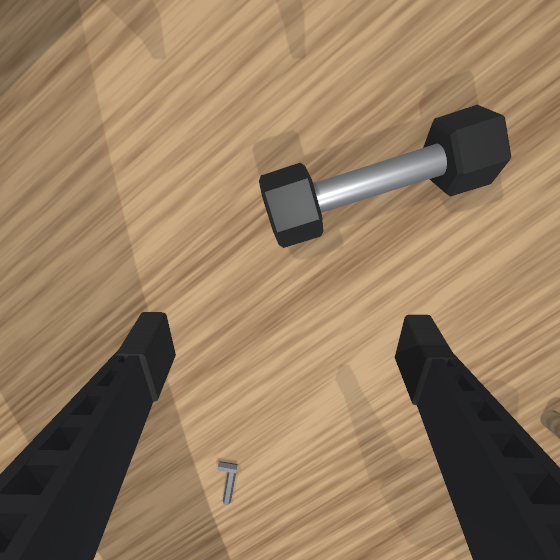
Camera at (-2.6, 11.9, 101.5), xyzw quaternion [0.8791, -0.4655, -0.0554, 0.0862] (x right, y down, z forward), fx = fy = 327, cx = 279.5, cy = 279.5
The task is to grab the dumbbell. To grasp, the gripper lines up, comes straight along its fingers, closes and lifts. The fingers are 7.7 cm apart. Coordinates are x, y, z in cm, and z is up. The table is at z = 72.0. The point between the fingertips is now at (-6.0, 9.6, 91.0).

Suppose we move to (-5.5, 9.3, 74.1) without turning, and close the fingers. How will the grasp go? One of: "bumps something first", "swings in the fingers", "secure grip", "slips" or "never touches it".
never touches it

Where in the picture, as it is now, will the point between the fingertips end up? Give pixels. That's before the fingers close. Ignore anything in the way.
(291, 259)

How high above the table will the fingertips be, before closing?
2.1 cm

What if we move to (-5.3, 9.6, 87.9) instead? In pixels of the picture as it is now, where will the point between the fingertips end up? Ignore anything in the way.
(293, 297)

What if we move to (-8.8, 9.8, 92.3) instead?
(229, 416)
